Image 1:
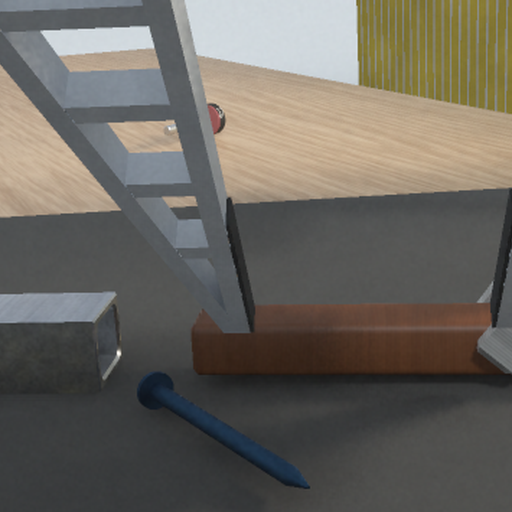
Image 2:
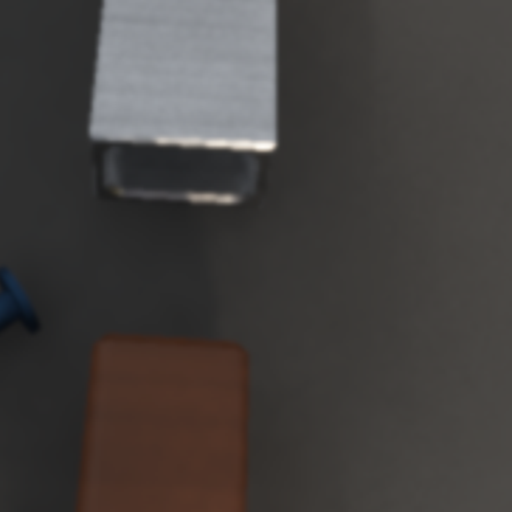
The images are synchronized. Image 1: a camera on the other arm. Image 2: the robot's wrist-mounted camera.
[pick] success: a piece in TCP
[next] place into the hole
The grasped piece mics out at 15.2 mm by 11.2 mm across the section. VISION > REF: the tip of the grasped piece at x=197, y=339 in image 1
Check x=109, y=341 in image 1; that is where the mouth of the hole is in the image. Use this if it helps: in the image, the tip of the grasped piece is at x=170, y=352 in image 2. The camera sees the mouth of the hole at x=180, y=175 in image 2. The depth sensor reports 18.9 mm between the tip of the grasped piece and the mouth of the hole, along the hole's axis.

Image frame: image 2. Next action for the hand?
It's lined up and straight, so slide it straight in.
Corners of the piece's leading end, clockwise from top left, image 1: x=201, y=308, x=204, y=348, x=193, y=371, x=190, y=329
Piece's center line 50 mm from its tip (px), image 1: x=439, y=338
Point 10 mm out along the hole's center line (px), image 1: x=155, y=340
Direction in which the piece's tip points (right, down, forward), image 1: [-0.99, 0.01, 0.10]
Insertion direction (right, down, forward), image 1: [-0.99, 0.01, 0.10]
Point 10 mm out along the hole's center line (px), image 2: x=175, y=264
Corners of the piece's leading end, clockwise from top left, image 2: x=104, y=333, x=239, y=341, x=234, y=371, x=105, y=362
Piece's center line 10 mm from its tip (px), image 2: x=164, y=462
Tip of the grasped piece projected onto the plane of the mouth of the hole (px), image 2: x=180, y=174
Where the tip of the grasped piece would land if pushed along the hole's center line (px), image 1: x=109, y=340
